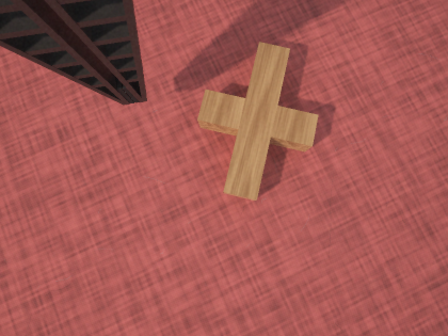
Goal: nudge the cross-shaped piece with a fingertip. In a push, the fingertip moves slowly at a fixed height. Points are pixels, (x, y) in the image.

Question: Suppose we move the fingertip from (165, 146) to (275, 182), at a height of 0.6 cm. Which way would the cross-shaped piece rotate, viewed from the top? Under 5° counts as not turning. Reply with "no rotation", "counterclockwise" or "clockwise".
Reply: counterclockwise
